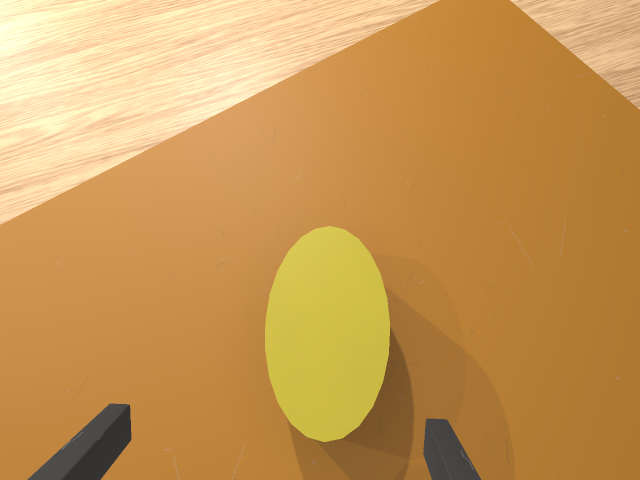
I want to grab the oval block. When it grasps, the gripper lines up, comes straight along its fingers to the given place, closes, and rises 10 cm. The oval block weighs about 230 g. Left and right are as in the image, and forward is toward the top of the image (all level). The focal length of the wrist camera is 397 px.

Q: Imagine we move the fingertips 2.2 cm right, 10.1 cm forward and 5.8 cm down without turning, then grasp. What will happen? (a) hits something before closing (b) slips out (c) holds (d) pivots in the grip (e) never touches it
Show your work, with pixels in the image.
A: Open fingertips: [239, 233] and [422, 240]
Their height above the table: 4.0 cm
Way in: clear.
The fingers overlap it by 0.5 cm from their tips.
They meet a corner or a slope.
That's too steep for friction to hold.
Answer: b

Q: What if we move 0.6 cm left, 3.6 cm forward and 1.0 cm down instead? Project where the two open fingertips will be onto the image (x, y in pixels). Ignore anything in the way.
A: [142, 330] and [396, 341]

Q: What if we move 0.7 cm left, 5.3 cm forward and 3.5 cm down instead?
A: [166, 302] and [383, 311]
